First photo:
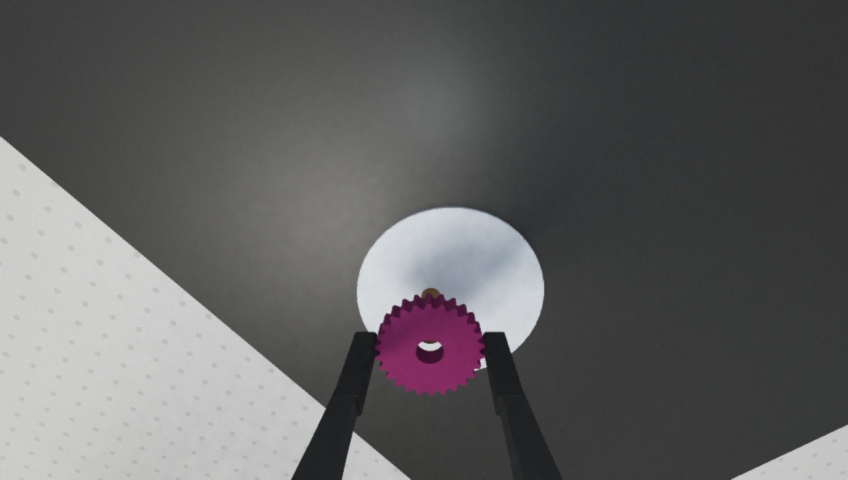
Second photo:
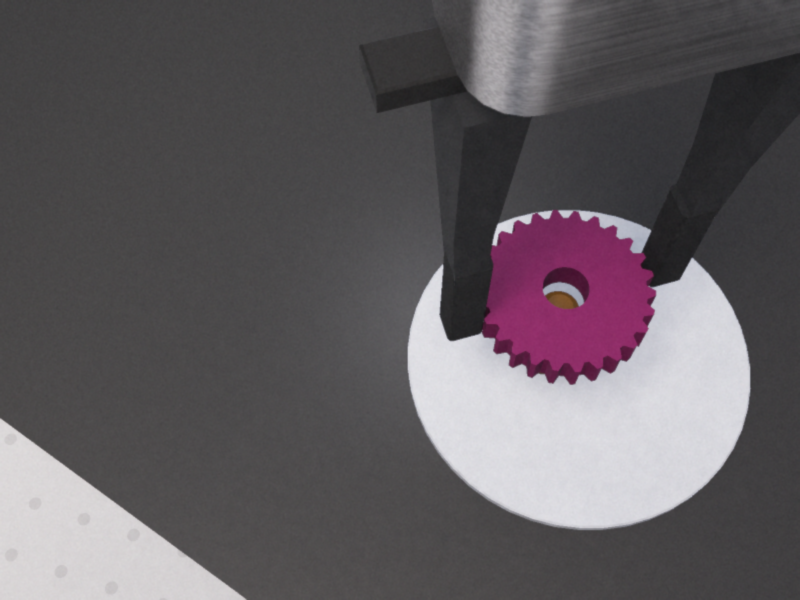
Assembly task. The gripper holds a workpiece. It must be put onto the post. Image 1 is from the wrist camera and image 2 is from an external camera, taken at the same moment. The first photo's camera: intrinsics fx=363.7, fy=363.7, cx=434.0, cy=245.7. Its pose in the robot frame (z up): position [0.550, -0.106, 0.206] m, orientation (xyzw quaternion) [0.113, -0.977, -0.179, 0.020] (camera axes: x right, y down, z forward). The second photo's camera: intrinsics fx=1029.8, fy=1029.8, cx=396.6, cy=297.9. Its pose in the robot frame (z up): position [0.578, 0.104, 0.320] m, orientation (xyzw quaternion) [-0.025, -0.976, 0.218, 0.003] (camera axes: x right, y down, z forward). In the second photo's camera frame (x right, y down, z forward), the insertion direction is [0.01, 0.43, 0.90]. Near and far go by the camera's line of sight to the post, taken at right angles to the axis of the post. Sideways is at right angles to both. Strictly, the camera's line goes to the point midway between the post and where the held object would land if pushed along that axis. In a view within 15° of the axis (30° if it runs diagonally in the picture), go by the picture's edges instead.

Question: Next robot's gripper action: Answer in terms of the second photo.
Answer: It's lined up and straight, so guide it straight on.
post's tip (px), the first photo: (430, 336)
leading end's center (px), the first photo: (430, 339)
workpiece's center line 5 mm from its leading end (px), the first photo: (429, 346)
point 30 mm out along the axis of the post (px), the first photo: (429, 382)
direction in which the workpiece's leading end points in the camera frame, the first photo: [0.00, -0.36, 0.93]
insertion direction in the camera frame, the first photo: [0.00, -0.35, 0.94]
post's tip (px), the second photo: (560, 306)
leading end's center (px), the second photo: (561, 302)
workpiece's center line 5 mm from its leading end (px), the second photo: (563, 295)
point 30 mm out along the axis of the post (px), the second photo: (576, 255)
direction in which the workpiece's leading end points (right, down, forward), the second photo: [0.00, 0.43, 0.90]
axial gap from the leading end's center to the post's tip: 2.1 mm
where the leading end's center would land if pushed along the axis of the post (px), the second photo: (560, 306)
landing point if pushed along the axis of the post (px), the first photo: (430, 336)
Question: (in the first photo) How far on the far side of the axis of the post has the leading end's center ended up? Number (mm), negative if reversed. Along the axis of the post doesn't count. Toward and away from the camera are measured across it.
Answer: 0.0
